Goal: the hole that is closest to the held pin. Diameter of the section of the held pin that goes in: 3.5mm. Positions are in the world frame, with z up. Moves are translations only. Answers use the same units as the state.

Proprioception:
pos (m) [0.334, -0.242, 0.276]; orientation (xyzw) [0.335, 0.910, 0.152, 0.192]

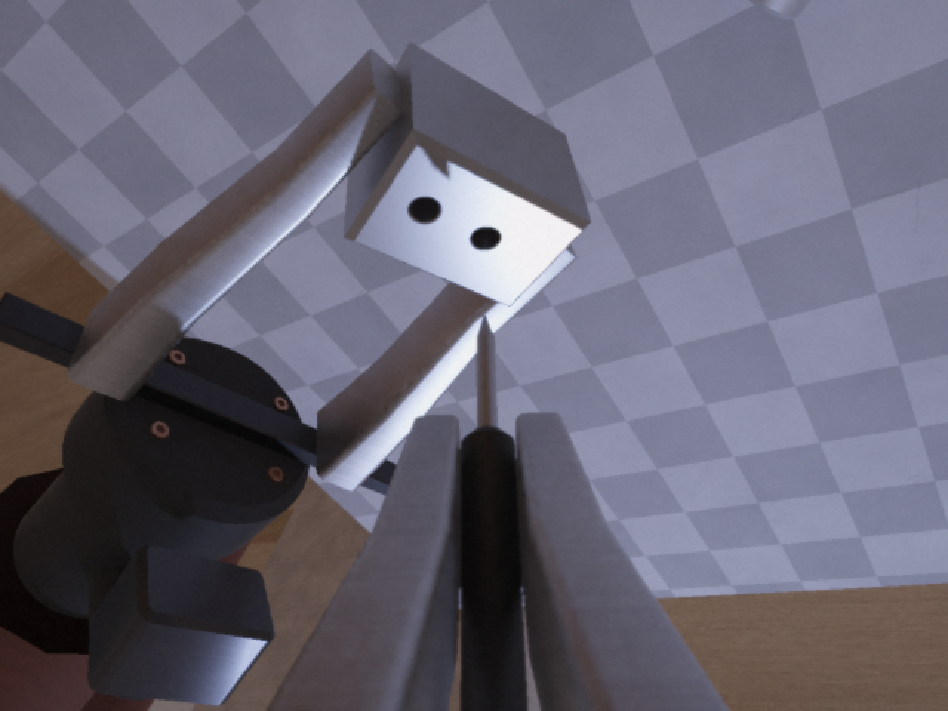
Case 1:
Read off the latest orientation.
[0.335, 0.910, 0.152, 0.192]
